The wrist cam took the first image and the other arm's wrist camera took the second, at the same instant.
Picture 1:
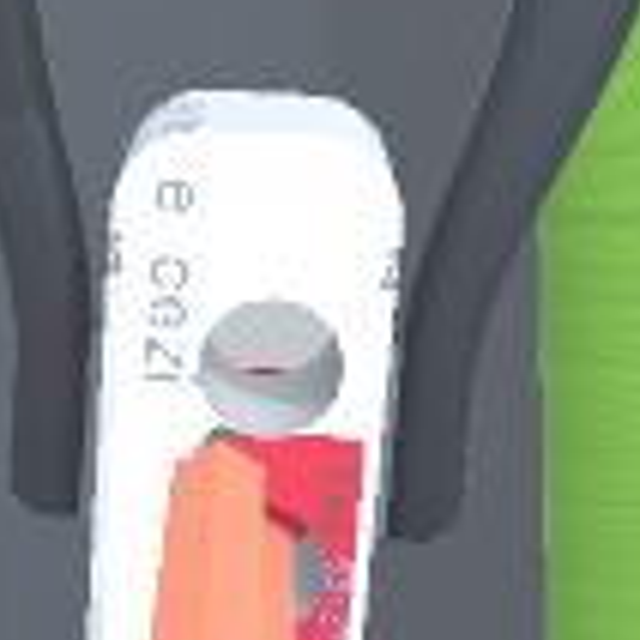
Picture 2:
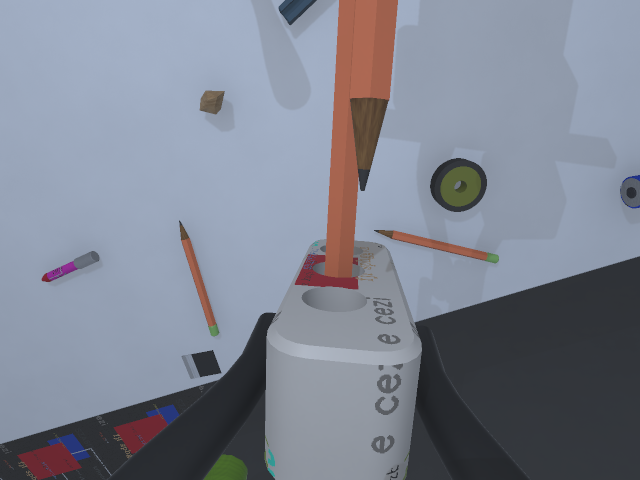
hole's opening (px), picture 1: (270, 368)
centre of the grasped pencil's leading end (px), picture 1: (221, 428)
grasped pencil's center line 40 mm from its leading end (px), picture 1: (208, 604)
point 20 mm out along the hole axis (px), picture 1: (270, 431)
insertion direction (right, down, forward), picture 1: [0.11, -0.32, 0.94]
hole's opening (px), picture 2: (334, 298)
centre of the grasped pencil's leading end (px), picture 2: (362, 190)
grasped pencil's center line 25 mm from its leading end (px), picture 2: (373, 46)
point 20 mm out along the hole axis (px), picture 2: (340, 201)
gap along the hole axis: 22 mm
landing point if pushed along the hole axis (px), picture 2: (354, 301)
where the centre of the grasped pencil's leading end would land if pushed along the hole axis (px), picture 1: (226, 357)
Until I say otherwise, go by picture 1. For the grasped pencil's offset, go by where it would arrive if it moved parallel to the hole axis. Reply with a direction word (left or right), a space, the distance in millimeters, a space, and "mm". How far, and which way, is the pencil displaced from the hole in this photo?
left 4 mm
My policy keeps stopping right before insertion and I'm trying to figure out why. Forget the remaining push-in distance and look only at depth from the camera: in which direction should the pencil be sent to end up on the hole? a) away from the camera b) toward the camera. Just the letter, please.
a
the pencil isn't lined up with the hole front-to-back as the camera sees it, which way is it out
forward, toward the camera
